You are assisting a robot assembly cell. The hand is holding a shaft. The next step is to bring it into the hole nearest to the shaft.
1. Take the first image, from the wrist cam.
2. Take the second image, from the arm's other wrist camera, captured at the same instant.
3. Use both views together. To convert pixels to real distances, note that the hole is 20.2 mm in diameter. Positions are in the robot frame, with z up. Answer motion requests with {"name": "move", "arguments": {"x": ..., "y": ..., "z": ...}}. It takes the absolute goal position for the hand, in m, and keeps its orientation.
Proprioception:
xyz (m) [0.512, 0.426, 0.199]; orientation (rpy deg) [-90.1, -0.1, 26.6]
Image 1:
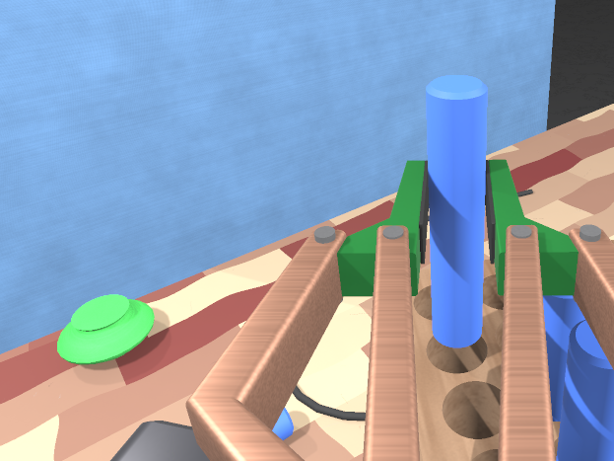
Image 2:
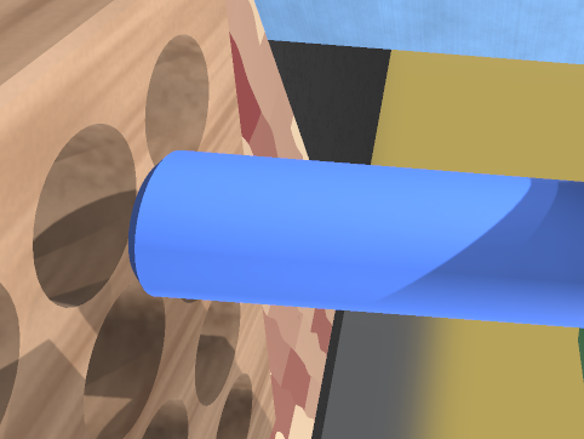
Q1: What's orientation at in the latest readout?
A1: [-90.1, -0.1, 26.6]
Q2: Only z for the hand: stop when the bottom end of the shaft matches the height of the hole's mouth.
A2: {"name": "move", "arguments": {"x": 0.512, "y": 0.426, "z": 0.191}}
